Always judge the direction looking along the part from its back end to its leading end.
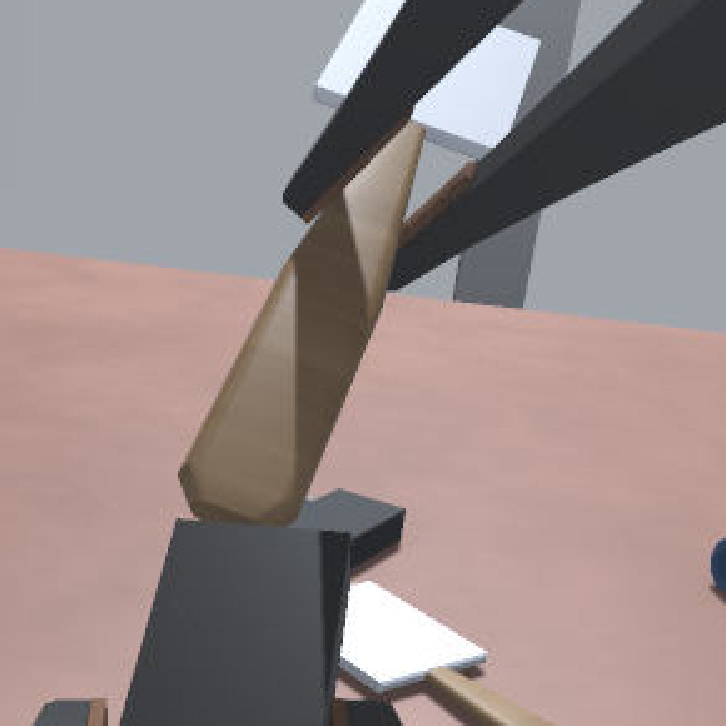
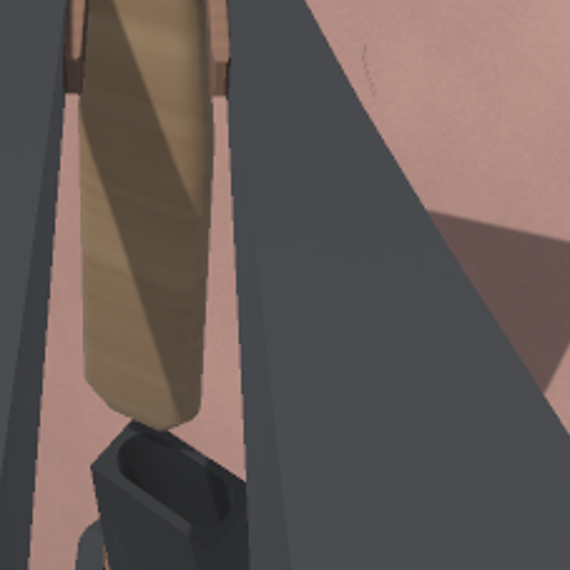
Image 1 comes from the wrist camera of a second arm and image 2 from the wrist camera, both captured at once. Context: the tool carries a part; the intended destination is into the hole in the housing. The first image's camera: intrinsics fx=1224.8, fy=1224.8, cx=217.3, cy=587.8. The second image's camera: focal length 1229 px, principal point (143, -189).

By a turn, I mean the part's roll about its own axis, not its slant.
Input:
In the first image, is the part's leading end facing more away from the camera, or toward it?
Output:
Toward
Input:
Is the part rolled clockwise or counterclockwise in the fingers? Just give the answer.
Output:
Clockwise
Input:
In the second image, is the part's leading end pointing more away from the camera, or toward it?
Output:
Away
